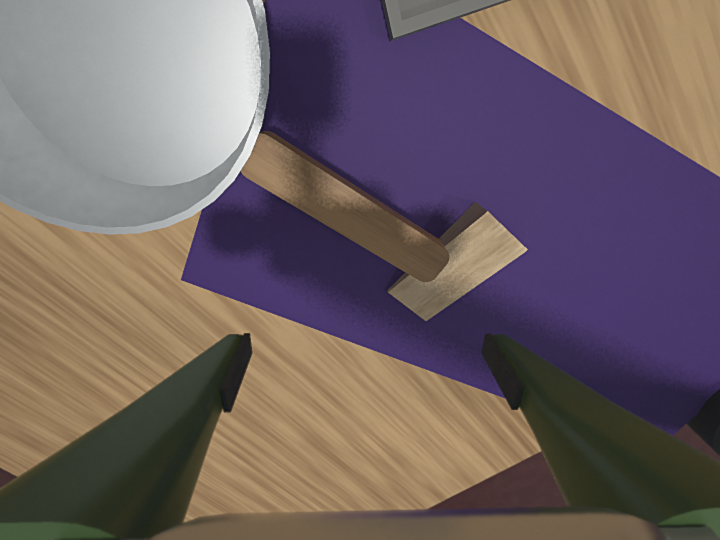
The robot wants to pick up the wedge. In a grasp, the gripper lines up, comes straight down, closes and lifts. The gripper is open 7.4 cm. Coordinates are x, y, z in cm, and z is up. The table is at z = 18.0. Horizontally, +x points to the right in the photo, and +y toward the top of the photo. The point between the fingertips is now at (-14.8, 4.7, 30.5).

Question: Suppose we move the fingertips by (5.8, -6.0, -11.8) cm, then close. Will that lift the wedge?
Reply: No.

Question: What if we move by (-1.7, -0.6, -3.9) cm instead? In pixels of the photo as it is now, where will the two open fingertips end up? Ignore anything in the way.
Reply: (233, 298) and (408, 299)

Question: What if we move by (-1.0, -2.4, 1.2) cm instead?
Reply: (221, 428) and (455, 425)
